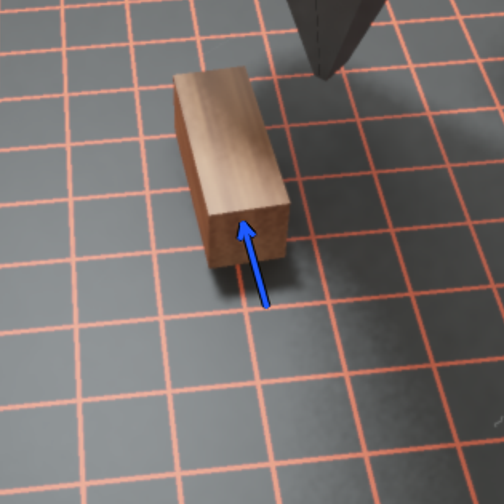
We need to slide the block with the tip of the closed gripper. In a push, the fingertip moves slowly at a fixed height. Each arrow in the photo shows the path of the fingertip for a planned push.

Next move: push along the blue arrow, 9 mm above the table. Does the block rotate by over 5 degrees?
No.
